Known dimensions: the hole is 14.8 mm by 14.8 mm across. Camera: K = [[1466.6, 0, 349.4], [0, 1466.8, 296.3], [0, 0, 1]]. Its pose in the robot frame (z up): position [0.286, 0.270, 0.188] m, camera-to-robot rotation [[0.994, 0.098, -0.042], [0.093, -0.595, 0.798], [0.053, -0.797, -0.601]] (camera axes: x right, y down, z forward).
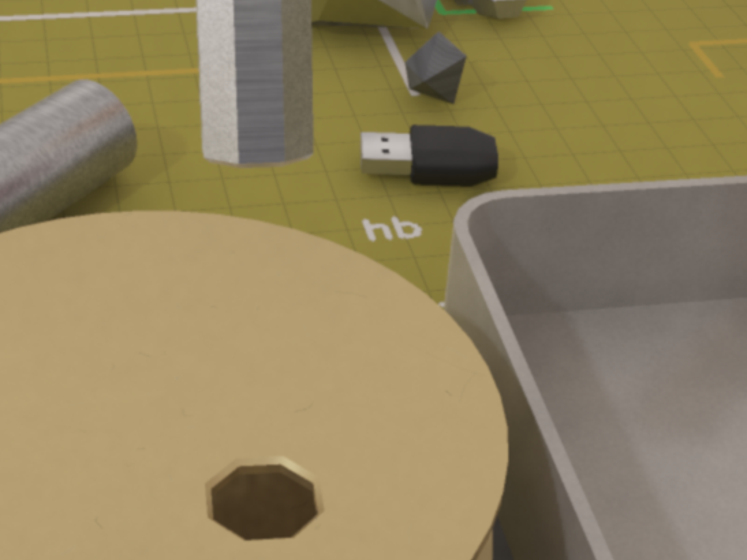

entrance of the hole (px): (264,496)
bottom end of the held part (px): (257,155)
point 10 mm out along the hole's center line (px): (265,444)
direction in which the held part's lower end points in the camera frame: [0.01, 0.95, 0.32]
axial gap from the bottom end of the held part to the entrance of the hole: 56.2 mm
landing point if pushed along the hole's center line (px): (251,495)
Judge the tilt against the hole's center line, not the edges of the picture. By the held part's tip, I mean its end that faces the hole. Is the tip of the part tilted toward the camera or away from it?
toward
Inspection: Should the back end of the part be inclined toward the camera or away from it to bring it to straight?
The back end should be inclined 18° toward the camera.
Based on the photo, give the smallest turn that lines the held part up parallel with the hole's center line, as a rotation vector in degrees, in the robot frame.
[18, 5, 0]
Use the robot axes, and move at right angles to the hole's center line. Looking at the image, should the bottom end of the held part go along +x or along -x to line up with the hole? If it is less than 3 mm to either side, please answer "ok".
ok
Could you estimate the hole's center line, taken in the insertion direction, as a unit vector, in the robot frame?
[0.00, 0.00, -1.00]
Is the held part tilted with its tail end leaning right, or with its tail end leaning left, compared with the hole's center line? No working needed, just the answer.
left
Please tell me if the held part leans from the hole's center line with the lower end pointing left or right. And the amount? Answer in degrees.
right, 3 deg
